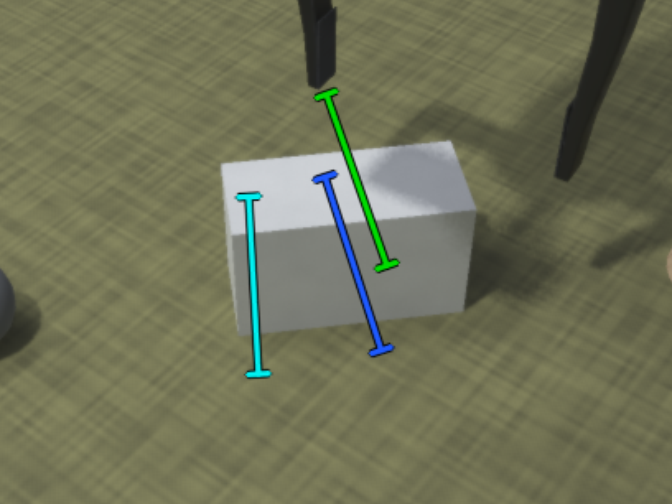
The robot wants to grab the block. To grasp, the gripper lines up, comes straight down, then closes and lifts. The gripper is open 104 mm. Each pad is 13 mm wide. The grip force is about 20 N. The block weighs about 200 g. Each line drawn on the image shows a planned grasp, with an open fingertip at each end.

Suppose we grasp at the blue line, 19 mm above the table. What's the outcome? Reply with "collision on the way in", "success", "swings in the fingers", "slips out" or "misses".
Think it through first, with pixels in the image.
Open fingertips: [325, 177] and [381, 350]
Way in: clear.
The fingers overlap it by 38 mm from their tips.
Width at the pads: 42 mm
Once gripped, the pads press on it head-on.
Weight: about 200 g
Center of mass: [344, 238], 3 mm horizontally from the middle of where it's gripped
The pads can hold that.
Answer: success
